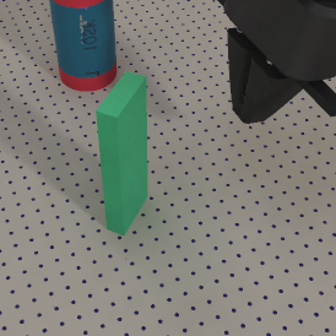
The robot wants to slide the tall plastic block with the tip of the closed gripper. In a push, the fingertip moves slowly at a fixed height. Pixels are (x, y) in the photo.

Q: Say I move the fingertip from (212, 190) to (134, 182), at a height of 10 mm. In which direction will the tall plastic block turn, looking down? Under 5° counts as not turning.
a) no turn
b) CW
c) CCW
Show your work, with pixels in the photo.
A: In the photo, it goes mostly left.
The center of mass is at (125, 158). Projected to the push's height, it's at (127, 203).
The push's line passes above the center of mass.
Pushing left, above the center of mass, turns it counterclockwise.
Answer: c
